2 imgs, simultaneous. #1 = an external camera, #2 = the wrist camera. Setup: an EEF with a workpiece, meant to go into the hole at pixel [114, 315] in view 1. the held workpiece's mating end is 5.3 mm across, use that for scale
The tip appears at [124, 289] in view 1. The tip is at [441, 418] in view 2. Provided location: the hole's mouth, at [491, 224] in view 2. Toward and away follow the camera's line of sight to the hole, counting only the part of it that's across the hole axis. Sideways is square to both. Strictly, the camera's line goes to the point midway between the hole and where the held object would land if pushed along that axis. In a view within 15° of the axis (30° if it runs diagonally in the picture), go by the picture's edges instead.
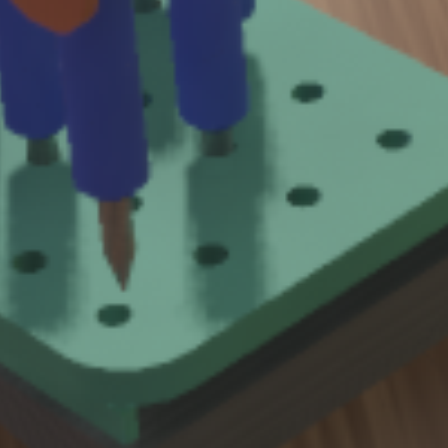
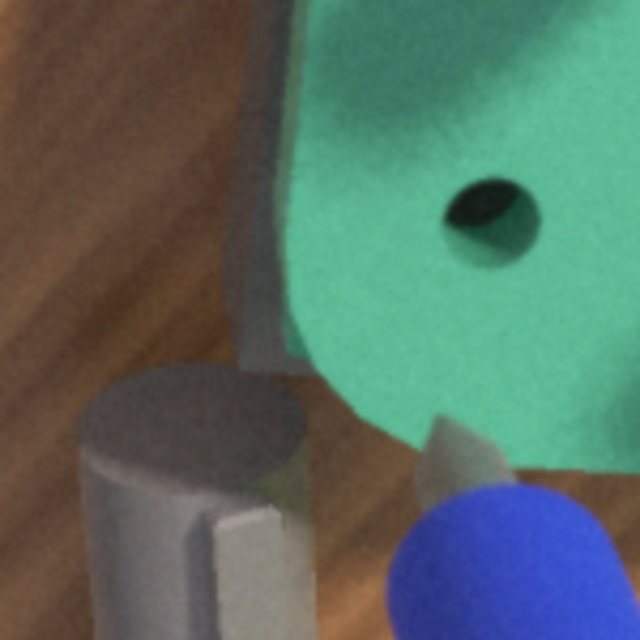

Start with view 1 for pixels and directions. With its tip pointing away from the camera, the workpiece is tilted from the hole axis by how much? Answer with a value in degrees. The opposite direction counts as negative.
0
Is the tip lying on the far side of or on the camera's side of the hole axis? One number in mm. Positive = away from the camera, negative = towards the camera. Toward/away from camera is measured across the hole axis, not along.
-8.8
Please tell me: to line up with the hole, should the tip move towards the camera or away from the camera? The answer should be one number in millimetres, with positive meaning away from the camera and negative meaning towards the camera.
8.8
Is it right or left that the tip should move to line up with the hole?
left
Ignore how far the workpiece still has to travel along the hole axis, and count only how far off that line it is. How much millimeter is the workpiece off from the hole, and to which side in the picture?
2.0 mm to the right
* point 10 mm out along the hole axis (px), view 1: [108, 266]
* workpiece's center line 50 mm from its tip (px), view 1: [94, 28]
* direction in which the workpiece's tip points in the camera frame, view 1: [0.12, 0.75, 0.66]
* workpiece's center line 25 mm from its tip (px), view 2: [510, 612]
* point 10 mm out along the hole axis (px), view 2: [517, 282]
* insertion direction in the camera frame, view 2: [0.05, -0.39, 0.92]
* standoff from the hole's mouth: 11.7 mm
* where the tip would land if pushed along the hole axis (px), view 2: [415, 344]
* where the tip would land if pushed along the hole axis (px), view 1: [130, 346]
